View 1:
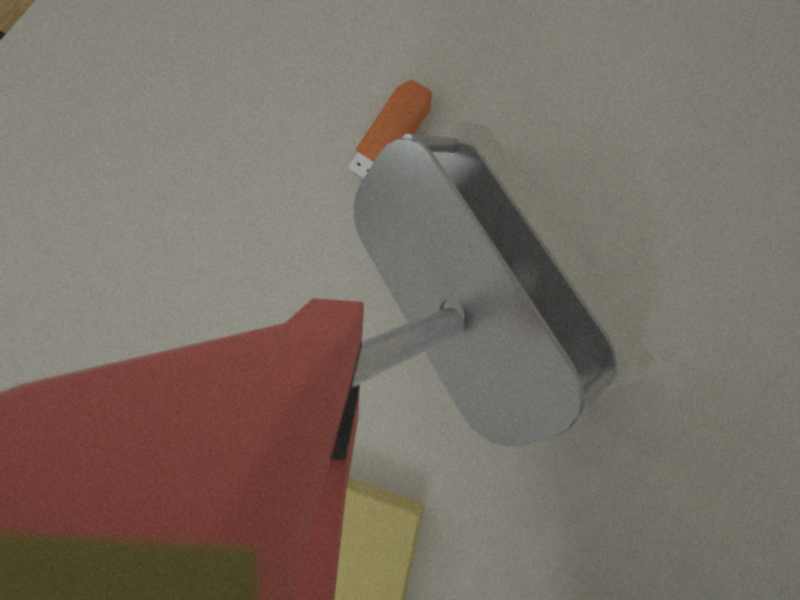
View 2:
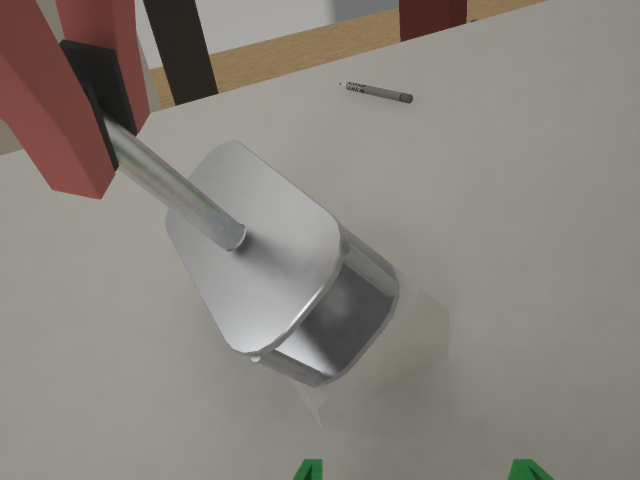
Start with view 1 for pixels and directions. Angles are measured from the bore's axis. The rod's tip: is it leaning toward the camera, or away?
away

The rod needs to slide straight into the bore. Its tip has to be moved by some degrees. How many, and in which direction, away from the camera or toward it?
5 degrees, toward the camera.

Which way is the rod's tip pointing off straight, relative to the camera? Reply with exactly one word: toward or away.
away

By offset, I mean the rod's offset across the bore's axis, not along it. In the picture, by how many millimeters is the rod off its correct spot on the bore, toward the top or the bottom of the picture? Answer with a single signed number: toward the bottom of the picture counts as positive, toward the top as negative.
+2 mm

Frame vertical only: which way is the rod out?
Toward the bottom
